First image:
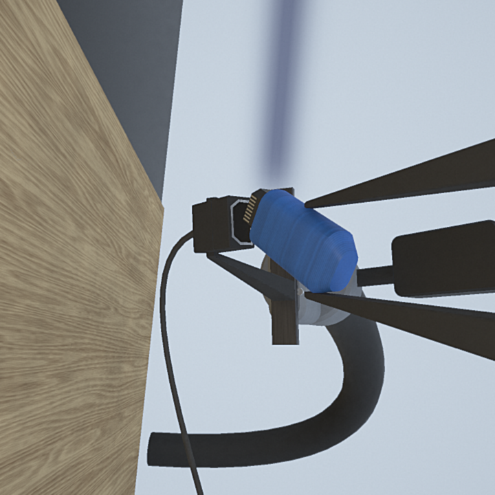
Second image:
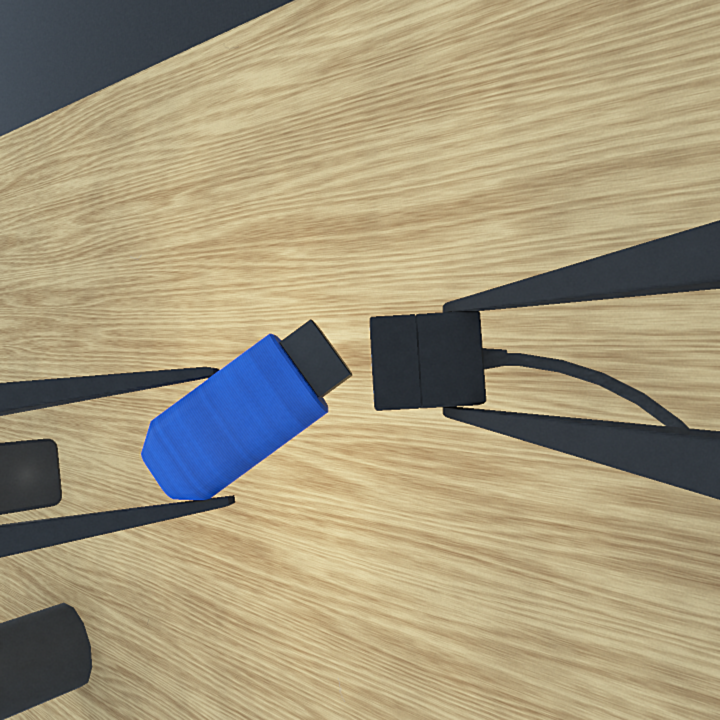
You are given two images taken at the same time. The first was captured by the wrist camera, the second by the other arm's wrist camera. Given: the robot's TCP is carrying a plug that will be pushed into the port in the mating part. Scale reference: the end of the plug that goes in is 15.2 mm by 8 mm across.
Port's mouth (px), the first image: [241, 222]
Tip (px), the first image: [255, 207]
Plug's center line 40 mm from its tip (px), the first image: [325, 258]
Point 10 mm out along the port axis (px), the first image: [259, 218]
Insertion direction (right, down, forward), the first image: [-0.66, 0.09, 0.75]
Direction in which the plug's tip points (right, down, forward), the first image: [-0.54, -0.46, 0.70]
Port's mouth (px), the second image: [372, 365]
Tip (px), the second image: [333, 347]
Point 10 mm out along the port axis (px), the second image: [327, 367]
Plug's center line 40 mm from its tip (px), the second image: [191, 451]
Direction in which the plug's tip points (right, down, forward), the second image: [0.81, -0.59, -0.02]
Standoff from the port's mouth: 9 mm
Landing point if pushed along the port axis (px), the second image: [371, 345]
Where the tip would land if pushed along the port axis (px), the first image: [240, 210]
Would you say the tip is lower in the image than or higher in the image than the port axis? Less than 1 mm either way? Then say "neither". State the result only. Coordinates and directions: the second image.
Higher
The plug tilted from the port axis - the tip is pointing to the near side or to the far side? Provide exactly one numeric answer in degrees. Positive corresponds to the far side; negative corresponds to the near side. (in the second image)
0
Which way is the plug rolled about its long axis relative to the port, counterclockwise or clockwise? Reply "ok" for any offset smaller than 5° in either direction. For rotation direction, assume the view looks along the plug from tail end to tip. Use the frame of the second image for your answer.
ok
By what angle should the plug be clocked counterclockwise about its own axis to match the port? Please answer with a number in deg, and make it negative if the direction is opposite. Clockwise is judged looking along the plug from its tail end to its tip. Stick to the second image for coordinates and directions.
0
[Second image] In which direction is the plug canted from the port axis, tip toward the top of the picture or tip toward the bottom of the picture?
Up
